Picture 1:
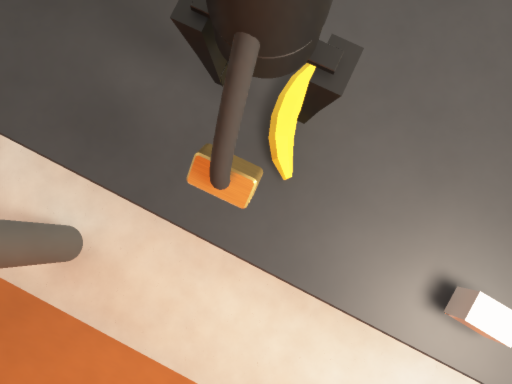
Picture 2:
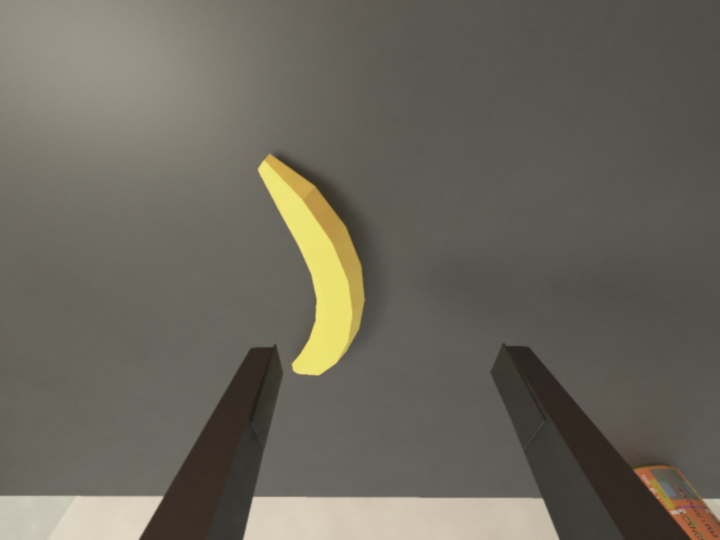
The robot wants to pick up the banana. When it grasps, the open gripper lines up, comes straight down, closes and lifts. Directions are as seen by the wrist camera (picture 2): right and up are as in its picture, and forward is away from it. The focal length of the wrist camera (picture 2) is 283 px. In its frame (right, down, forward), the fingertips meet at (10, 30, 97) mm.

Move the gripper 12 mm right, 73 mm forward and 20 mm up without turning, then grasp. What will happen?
A finger hits the banana on the way in.

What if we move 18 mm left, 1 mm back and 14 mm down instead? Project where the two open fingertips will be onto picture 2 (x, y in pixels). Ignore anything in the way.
(224, 402) and (443, 401)

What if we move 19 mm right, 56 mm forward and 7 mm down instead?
(344, 339) and (481, 339)
